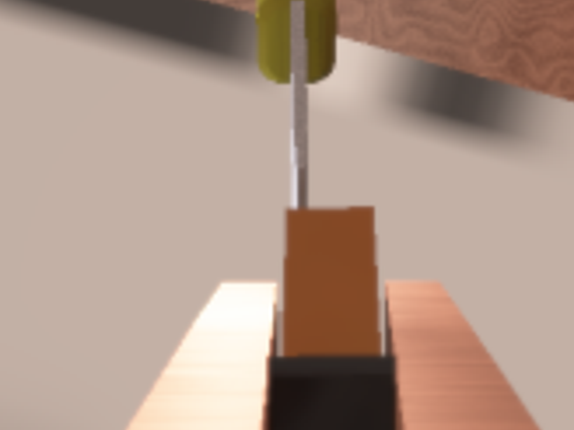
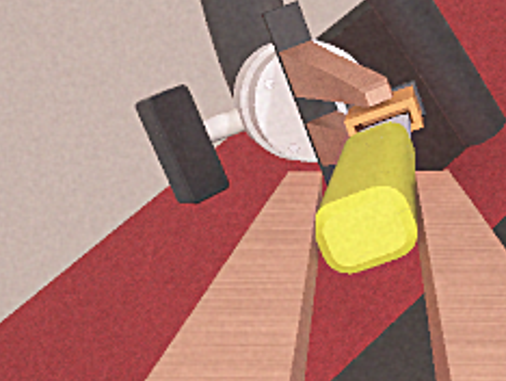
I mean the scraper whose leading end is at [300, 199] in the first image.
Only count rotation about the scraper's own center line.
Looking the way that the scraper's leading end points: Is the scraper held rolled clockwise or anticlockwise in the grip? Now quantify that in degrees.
Anticlockwise, 20.7°
